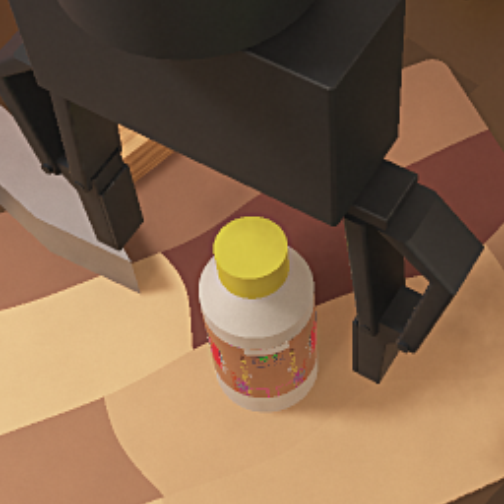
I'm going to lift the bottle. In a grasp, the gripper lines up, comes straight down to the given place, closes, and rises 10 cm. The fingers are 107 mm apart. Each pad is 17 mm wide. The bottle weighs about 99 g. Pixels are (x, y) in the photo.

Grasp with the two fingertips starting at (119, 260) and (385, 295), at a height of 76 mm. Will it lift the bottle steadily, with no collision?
Yes.
